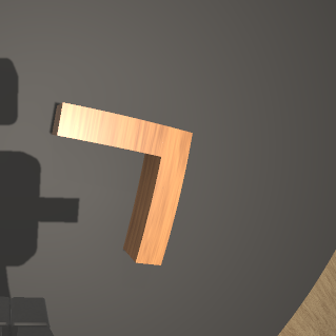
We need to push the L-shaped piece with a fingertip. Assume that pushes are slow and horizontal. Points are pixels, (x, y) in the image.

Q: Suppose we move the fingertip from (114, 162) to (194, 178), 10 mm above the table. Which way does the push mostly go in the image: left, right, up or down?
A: right

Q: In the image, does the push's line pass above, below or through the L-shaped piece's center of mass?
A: Through it

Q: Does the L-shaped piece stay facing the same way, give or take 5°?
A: Yes
